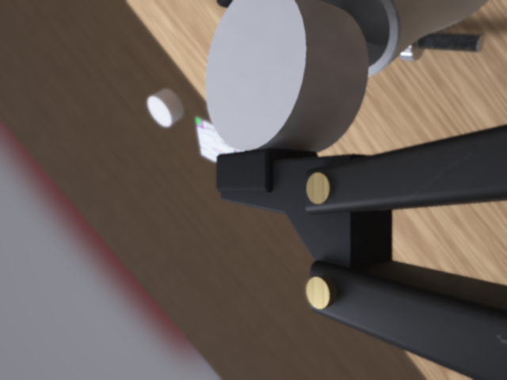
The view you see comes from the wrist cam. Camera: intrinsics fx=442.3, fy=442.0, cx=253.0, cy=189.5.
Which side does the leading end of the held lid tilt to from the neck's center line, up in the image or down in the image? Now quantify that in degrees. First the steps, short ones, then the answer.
Leading end at (310, 82)
10 mm back along its center line: (272, 74)
If it were straight, that would be at (280, 104)
The difference has a component of 29.3 px up in the image
At about 5.28 px/mm, that's 29.3 / 5.28 = 5.5 mm
Its tail end leans asin(5.5 / 10) = 33° that way, so its leading end points down in the image
Answer: Down, 33°

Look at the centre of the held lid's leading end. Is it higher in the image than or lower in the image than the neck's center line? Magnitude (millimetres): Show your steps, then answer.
Leading end at (310, 82), neck at (347, 27)
Gap along the axis ≈ 15.1 mm
Pushed straight on, it lands at (348, 52)
Its miss has a component of 21.0 px down in the image
Scale that way ≈ 4.64 px/mm
Offset = 21.0 / 4.64 = 4.5 mm
Answer: Lower, 4.5 mm

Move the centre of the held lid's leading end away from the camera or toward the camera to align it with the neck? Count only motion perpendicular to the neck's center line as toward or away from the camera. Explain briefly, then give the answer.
Leading end at (310, 82), neck at (347, 27)
Gap along the axis ≈ 15.1 mm
Pushed straight on, it lands at (348, 52)
Its miss has a component of 13.0 px away from the camera
Scale that way ≈ 3.87 px/mm
Offset = 13.0 / 3.87 = 3.4 mm
Answer: Toward

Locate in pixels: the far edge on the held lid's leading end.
(265, 108)

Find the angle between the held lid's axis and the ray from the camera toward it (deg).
46°

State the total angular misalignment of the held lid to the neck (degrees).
35°
